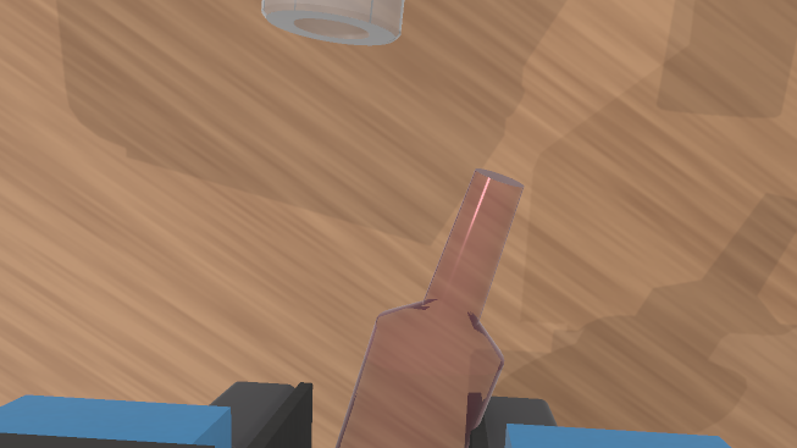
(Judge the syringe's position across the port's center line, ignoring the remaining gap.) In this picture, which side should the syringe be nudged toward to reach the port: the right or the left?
It should be nudged toward the left.

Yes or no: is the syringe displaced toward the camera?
No

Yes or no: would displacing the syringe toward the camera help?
Yes

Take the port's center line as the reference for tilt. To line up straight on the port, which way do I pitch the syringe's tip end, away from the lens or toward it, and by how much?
Away from the lens, 12°

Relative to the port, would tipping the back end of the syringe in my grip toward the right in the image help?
Yes

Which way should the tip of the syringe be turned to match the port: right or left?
Left

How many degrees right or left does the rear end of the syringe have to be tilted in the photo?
11° right.
